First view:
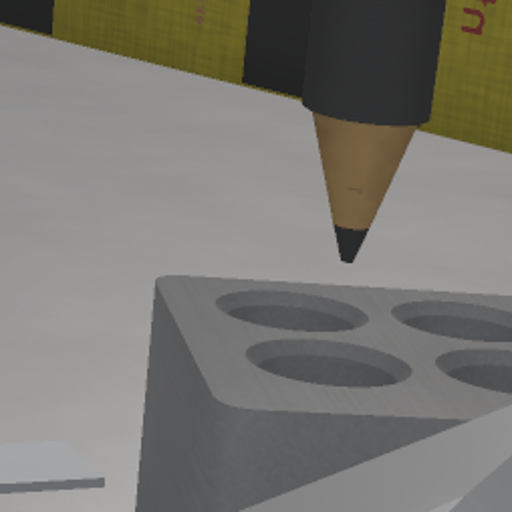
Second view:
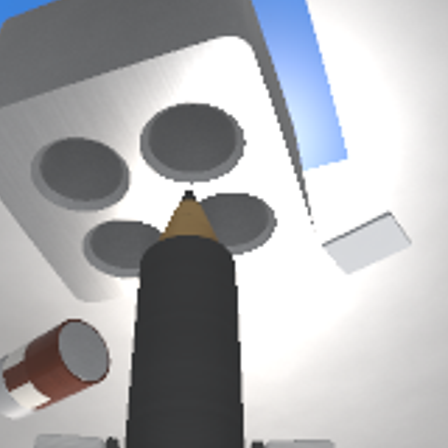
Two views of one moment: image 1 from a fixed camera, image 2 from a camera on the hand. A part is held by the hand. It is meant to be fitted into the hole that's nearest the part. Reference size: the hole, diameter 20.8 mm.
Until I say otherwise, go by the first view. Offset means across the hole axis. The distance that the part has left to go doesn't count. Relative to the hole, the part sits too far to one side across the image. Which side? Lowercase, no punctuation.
right
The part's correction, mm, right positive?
-0.9 mm
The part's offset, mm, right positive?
0.9 mm
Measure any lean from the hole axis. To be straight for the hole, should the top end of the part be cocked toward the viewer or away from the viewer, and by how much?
Away from the viewer, 3°
